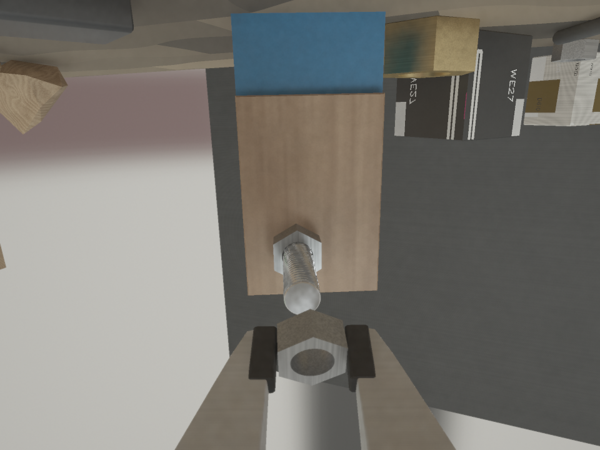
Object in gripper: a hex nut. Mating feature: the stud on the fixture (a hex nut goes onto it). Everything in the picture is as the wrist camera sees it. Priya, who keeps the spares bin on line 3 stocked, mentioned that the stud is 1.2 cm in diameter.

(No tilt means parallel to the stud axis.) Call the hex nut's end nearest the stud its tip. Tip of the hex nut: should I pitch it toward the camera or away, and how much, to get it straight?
Away, 19°
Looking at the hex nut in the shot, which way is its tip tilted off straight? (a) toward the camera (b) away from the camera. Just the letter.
a
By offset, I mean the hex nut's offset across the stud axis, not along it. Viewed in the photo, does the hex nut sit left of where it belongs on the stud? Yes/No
No
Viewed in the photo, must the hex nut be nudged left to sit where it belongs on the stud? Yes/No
Yes
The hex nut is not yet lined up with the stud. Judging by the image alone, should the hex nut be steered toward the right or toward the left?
Toward the left
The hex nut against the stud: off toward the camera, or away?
away
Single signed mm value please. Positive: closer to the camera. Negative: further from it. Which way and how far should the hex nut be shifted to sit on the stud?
8.0
